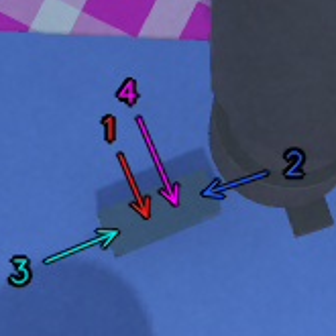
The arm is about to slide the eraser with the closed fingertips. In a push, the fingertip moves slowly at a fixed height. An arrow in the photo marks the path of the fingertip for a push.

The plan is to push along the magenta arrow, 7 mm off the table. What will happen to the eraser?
It slides, and turns clockwise by about 25° (seen from above).
